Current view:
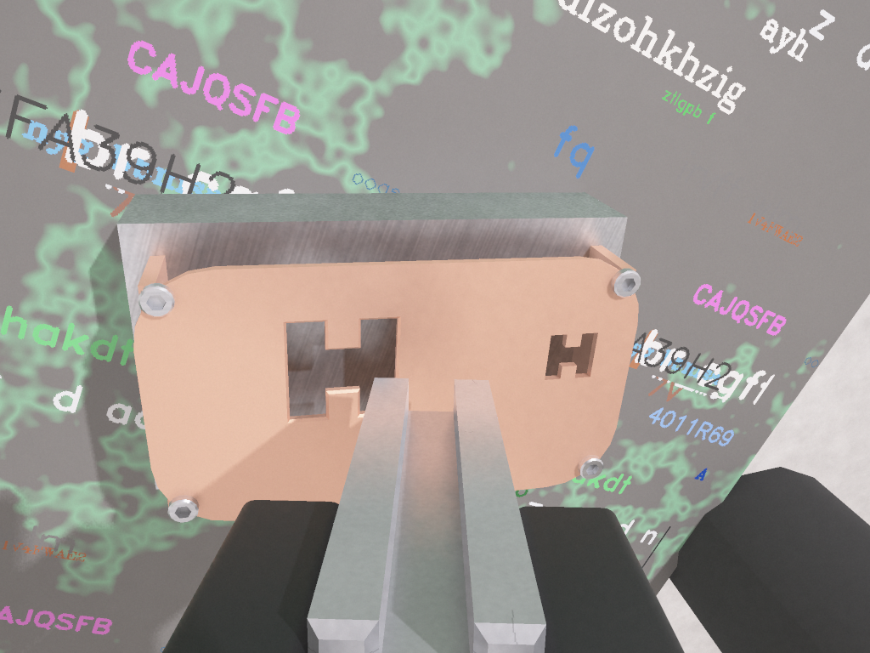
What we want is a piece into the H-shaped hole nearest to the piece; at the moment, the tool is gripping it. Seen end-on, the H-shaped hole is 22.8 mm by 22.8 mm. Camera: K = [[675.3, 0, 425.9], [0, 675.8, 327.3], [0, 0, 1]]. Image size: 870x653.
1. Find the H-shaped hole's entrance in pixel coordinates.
(343, 370)
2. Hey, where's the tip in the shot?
(430, 429)
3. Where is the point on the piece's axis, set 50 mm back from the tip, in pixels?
(427, 589)
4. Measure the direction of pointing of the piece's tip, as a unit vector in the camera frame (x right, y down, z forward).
[0.01, -0.24, 0.97]
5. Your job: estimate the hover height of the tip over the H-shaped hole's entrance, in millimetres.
18.4 mm
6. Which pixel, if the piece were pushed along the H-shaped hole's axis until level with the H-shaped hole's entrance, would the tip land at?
(411, 382)
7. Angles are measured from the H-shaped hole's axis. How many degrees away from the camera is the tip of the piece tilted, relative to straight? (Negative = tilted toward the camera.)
15.0°
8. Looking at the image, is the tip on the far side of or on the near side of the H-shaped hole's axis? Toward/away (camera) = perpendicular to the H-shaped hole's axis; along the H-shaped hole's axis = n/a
far side
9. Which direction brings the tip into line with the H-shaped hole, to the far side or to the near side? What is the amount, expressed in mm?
near side, 8.0 mm
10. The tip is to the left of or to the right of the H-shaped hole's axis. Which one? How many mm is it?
right, 13.0 mm
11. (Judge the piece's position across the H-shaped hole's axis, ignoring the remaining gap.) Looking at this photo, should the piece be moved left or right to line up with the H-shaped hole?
It should be moved left.
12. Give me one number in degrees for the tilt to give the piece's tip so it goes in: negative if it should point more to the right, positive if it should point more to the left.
+10.1°
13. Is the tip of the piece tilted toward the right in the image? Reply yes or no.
yes
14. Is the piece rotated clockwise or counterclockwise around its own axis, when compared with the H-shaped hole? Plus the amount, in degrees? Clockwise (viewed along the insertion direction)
counterclockwise, 0.8 deg
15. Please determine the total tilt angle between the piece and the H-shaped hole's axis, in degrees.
18.0 deg
